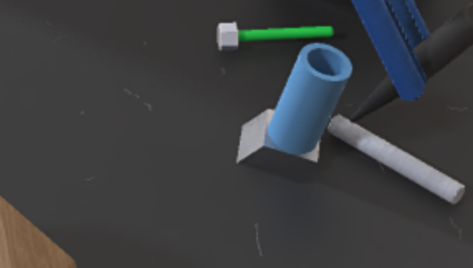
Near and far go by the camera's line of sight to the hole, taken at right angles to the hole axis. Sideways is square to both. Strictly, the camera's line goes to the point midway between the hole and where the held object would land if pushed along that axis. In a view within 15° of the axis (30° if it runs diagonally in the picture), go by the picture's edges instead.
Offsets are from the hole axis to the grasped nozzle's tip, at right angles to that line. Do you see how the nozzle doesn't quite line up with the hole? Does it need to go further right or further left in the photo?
It needs to go further left.
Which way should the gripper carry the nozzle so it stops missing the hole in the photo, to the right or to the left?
It should carry it to the left.
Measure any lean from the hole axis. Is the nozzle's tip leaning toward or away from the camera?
It's leaning away from the camera.
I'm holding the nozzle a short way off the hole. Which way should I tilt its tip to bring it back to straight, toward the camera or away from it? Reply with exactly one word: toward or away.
toward
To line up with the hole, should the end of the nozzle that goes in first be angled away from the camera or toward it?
toward
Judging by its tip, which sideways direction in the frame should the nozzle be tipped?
Right
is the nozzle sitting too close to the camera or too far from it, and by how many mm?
too close to the camera, 37.7 mm
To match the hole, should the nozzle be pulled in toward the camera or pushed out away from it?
Pushed out
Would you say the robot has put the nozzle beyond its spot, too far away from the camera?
No
